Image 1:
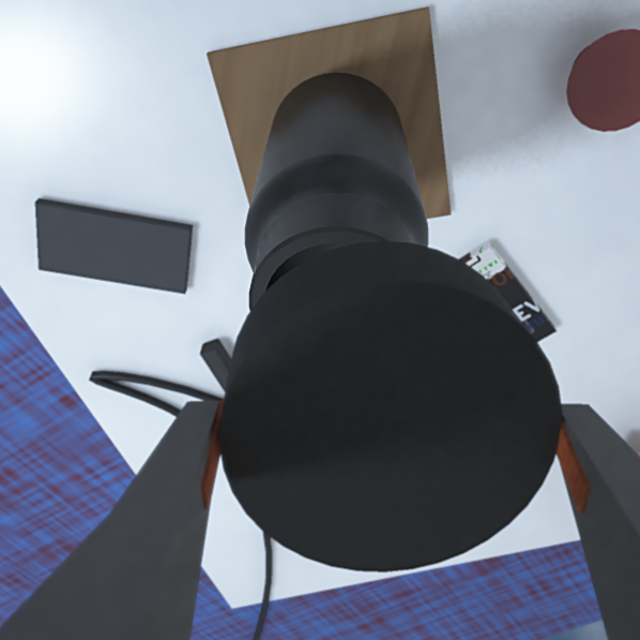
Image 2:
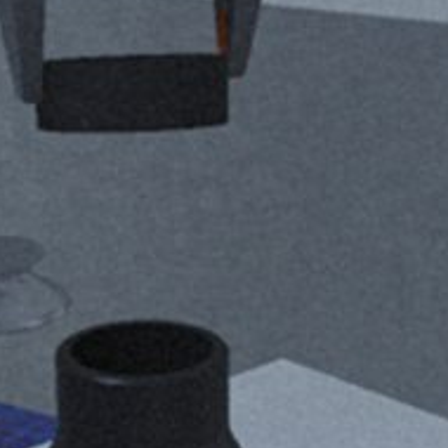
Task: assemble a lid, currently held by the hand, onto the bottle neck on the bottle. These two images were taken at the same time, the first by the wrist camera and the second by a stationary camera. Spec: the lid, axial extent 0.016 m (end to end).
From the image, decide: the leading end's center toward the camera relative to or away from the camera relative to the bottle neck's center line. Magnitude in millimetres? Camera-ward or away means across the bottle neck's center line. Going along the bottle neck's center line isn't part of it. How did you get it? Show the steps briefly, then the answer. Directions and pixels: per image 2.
Image 2: leading end at [132, 125], bottle neck at [141, 348]
Image 1: leading end at [377, 380], bottle neck at [336, 307]
Let g be the gap along the axis, d the offset away from image 2's camera, and s the offset to the right in image 2
s ≈ -1.1 mm
In image 2 it looks 53.3 mm out along the axis: 0.93 g + 0.36 d = 53.3
In image 1 it looks 11.4 mm out along the axis: 0.56 g - 0.77 d + 0.31 s = 11.4
Solving: g = 49.3 mm, d = 20.6 mm
Answer: Away, 20.6 mm
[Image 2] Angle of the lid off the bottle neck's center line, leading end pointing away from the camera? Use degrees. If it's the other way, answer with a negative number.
-11
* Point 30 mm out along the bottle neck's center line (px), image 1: [335, 391]
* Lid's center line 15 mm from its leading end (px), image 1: [391, 437]
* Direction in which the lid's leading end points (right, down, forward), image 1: [-0.05, -0.37, 0.93]
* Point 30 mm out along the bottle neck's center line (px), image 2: [139, 228]
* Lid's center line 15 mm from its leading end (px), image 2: [130, 61]
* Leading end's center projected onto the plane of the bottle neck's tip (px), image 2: [136, 319]
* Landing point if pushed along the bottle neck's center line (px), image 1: [365, 234]
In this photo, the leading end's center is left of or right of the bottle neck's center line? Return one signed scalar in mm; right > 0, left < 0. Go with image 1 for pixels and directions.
7.3
